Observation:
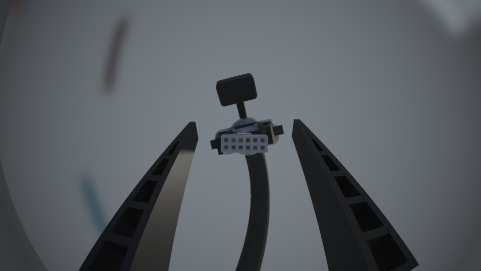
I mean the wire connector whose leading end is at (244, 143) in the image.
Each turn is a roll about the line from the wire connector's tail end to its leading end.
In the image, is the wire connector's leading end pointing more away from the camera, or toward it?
toward
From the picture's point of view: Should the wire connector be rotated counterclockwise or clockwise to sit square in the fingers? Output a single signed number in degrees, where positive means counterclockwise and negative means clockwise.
+13
